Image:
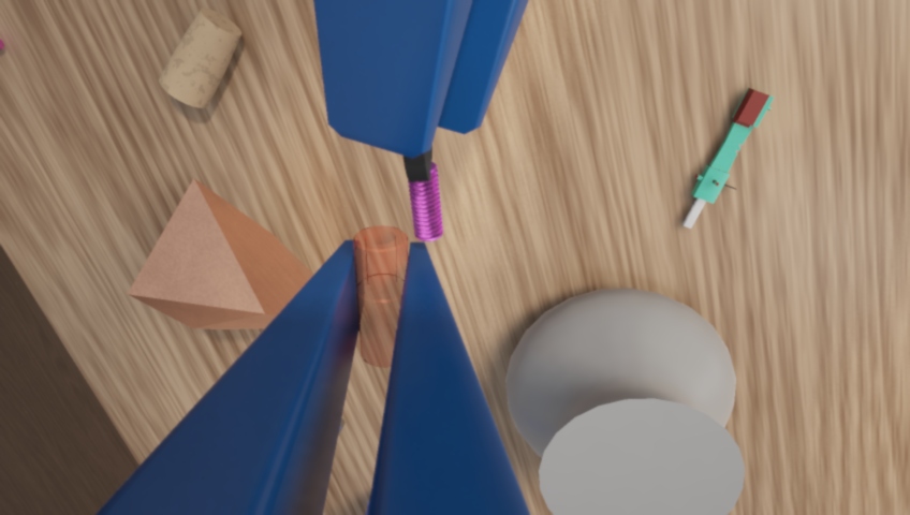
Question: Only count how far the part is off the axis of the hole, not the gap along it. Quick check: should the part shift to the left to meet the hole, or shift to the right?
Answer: It should shift to the left.

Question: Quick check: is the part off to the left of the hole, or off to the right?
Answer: It's off to the right.

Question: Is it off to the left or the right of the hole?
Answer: right

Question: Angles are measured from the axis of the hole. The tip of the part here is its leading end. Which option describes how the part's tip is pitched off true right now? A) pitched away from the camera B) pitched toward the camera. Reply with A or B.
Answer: A

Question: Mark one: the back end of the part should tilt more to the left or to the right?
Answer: right

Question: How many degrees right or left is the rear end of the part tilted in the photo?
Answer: 6° left.

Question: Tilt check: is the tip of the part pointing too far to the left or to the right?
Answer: right
